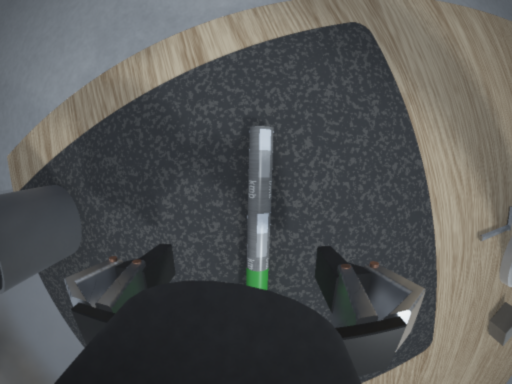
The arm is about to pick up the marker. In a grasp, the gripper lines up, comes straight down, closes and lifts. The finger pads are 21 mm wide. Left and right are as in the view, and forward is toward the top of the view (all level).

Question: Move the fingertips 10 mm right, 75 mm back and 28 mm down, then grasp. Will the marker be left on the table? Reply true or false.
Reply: true
